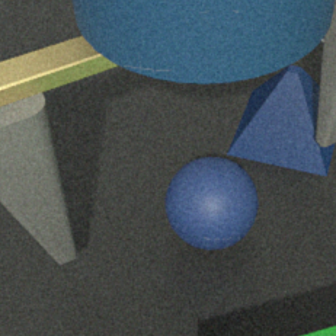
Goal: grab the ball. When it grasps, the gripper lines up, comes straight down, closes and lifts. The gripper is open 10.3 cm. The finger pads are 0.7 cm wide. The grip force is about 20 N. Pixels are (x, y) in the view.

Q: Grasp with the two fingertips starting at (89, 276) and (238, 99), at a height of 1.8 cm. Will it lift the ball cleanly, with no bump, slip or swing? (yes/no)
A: no
